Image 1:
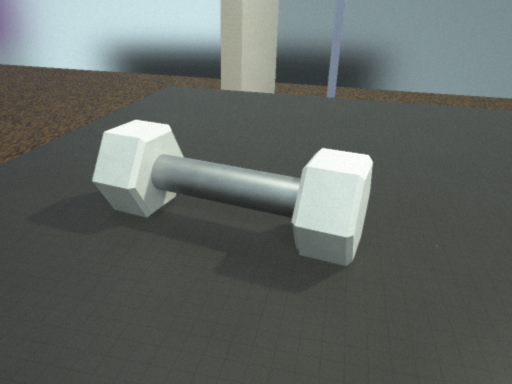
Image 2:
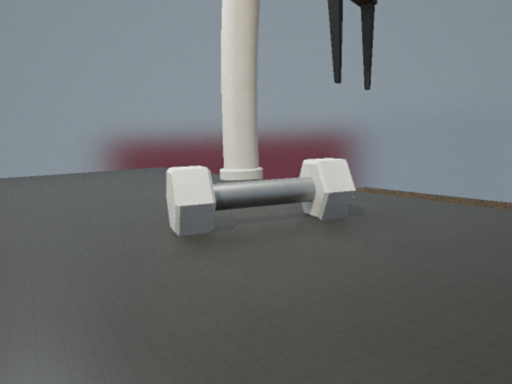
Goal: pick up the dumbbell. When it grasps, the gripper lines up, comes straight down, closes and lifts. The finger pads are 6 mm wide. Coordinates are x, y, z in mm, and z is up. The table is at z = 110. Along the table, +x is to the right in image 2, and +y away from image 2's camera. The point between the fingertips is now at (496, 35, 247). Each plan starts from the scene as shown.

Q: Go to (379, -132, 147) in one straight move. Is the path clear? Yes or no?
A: No

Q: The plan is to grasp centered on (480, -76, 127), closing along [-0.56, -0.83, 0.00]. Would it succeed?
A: No.

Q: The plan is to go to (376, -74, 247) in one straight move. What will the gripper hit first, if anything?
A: Nothing

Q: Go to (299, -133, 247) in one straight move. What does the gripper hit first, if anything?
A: Nothing
